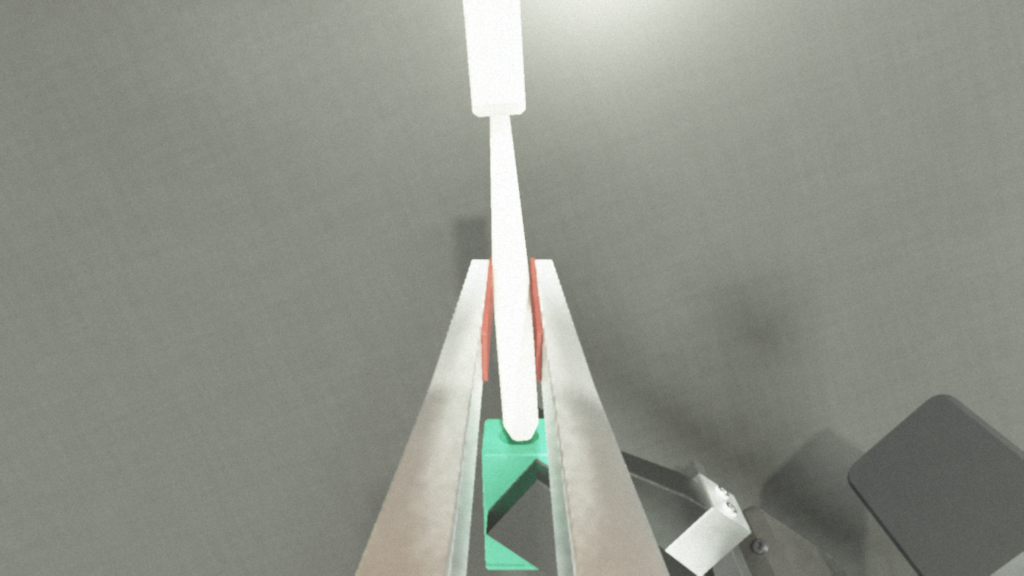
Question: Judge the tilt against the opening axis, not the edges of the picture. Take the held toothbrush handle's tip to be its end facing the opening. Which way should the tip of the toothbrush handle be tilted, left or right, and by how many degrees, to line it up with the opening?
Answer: Left, 3.0 degrees
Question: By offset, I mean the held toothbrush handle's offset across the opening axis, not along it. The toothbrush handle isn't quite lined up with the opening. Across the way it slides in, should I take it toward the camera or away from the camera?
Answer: away
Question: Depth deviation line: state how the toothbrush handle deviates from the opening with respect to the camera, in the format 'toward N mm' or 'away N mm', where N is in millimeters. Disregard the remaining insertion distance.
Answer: toward 2.5 mm
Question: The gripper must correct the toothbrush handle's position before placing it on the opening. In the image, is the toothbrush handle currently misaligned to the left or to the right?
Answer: To the right
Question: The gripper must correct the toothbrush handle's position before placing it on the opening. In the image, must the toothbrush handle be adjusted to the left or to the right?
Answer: To the left
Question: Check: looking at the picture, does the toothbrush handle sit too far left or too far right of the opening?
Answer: Too far right
